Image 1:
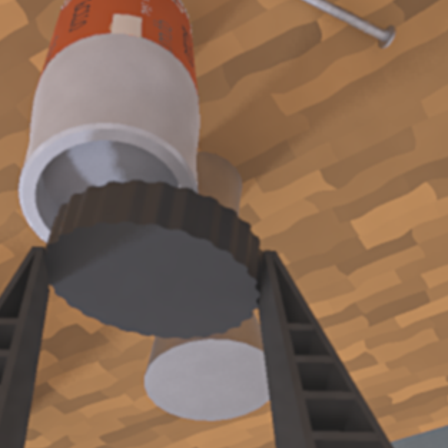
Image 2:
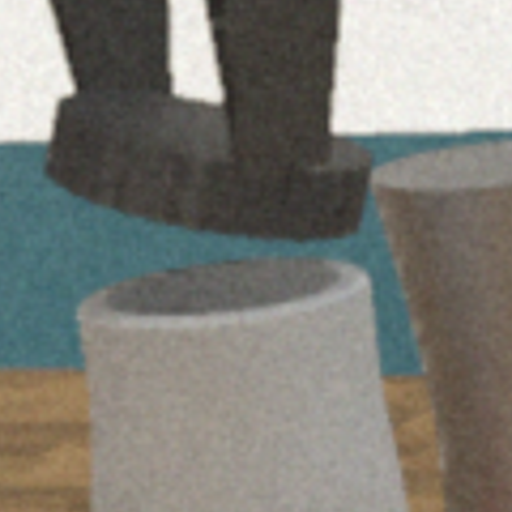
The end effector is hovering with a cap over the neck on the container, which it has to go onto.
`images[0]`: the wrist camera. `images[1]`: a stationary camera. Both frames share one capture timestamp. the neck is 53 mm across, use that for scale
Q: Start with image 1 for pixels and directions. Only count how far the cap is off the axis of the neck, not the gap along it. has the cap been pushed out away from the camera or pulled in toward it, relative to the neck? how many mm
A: pushed out away from the camera, 4.2 mm

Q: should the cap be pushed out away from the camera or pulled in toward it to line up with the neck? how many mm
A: pulled in toward the camera, 4.2 mm

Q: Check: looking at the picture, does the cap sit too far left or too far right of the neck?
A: Too far right

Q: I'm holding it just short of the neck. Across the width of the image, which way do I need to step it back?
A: To the left.

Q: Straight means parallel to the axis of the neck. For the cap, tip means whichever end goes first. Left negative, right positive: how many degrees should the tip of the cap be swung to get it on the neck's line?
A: -9°

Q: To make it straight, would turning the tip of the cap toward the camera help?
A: No
